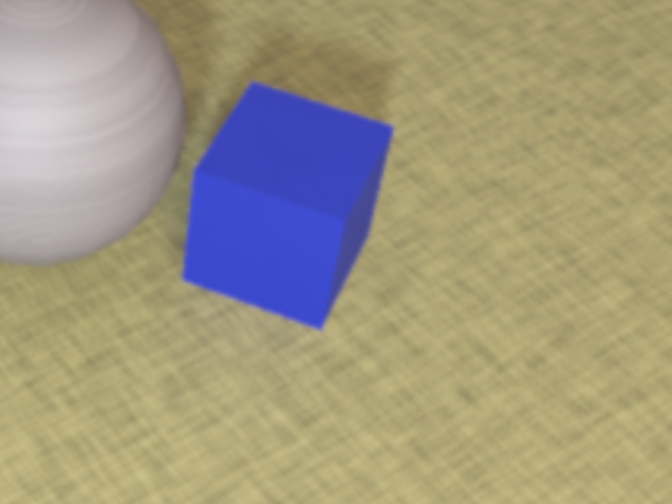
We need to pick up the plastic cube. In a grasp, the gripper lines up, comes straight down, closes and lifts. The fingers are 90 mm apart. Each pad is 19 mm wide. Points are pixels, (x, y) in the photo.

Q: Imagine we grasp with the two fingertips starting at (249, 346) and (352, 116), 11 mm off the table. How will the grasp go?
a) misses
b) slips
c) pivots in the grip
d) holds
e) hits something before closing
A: d
